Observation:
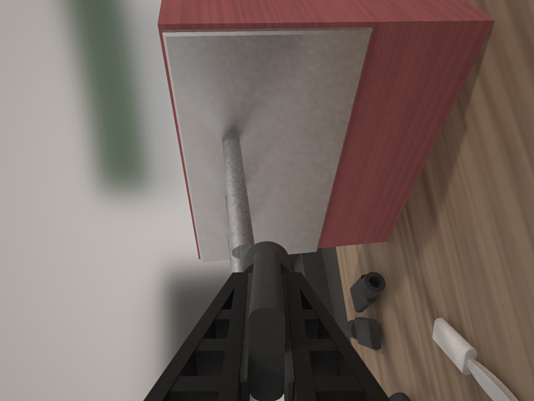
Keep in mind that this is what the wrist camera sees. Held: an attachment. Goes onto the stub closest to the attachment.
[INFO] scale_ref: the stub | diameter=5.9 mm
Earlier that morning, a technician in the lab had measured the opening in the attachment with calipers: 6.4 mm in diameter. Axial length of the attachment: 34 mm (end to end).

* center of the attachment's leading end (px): (267, 262)
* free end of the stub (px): (243, 252)
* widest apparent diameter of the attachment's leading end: 46 px
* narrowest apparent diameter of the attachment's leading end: 43 px
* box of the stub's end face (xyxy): [231, 244, 255, 258]
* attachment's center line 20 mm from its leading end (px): (267, 305)
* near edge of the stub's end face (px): (242, 245)
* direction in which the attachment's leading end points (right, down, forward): [0.00, -0.23, 0.97]
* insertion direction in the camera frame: [-0.14, -0.73, 0.67]
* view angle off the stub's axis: 56 deg
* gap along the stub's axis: 3.6 mm
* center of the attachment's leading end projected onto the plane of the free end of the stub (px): (264, 250)
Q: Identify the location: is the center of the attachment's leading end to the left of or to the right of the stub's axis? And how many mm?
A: 5.3 mm right
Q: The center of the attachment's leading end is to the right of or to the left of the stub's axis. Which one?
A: right
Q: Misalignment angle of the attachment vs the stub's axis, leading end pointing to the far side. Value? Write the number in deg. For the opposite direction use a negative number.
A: 35
